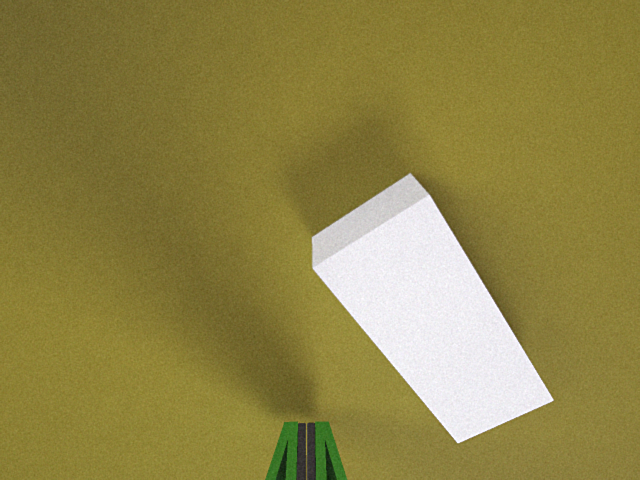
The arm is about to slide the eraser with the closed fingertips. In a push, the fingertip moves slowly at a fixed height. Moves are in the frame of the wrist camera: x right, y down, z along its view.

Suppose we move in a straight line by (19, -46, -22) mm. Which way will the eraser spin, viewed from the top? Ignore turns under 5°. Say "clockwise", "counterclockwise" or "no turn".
clockwise
